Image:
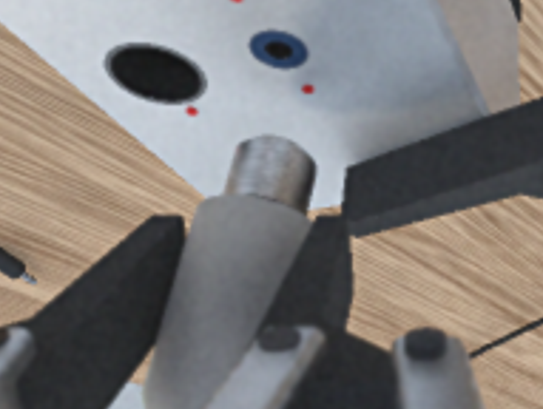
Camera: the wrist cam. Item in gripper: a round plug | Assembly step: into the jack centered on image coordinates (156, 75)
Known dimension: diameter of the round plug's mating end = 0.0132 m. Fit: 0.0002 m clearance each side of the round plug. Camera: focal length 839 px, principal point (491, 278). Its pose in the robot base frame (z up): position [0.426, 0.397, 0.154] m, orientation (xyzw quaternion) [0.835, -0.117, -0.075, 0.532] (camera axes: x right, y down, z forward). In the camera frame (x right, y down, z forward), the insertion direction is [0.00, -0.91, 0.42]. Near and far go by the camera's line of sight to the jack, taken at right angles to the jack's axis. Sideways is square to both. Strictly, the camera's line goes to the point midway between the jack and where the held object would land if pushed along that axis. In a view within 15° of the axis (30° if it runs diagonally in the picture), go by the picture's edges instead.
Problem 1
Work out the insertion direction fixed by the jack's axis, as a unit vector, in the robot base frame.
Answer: [0.00, 0.00, -1.00]
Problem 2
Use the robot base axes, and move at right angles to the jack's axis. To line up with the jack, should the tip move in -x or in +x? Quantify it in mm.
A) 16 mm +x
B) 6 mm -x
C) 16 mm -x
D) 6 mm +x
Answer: C
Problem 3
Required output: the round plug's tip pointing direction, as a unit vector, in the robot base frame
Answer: [0.10, -0.03, -0.99]
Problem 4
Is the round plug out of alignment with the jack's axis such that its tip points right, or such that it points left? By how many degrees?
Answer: right, 6 deg
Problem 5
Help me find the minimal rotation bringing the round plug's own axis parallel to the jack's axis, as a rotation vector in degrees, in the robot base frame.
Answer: [2, 6, 0]
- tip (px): (279, 151)
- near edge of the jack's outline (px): (157, 48)
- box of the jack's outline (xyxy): [110, 46, 201, 101]
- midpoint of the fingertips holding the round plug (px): (254, 254)
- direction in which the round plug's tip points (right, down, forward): [0.11, -0.90, 0.42]
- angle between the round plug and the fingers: 40 deg
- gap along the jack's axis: 9 mm
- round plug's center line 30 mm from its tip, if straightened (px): (257, 323)
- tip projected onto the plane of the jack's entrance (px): (285, 104)
